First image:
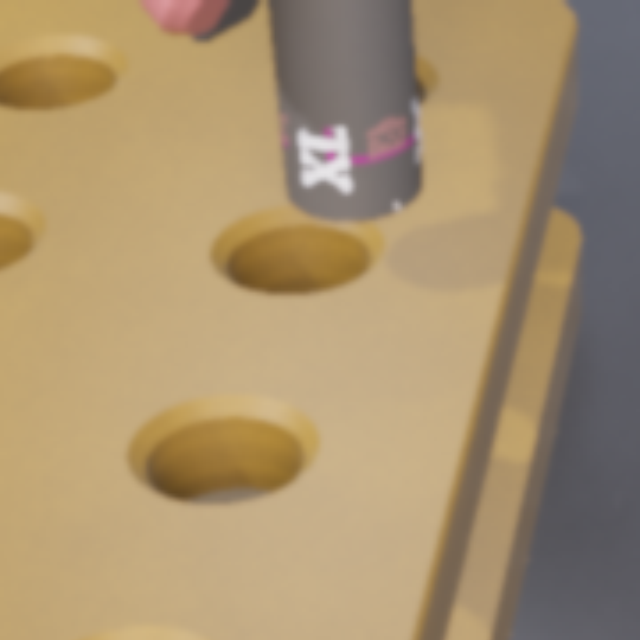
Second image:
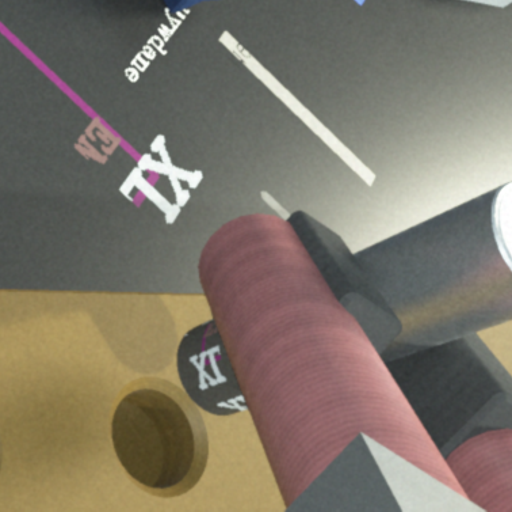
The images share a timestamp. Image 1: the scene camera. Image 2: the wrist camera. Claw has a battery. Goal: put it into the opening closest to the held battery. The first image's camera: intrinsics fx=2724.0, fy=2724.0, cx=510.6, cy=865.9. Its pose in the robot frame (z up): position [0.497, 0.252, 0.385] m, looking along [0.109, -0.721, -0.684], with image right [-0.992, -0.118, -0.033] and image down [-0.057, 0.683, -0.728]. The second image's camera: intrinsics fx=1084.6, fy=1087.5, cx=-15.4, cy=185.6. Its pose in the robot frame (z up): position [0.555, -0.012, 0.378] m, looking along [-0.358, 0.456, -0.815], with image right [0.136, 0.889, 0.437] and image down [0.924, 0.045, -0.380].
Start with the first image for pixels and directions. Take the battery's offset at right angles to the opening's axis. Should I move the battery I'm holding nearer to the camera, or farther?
I should move it farther.
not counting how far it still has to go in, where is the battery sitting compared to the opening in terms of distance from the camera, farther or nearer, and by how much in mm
nearer, 5 mm
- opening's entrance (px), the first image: [297, 248]
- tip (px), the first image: [355, 190]
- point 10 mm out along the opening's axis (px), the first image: [286, 133]
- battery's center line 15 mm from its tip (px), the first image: [340, 4]
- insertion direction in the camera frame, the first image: [0.03, 0.73, 0.68]
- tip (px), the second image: [212, 370]
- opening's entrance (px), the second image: [159, 435]
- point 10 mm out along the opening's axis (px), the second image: [211, 418]
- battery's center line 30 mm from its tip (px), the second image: [412, 290]
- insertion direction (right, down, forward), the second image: [-0.44, 0.38, 0.82]
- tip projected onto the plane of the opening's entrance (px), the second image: [175, 385]
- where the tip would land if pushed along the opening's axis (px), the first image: [361, 275]
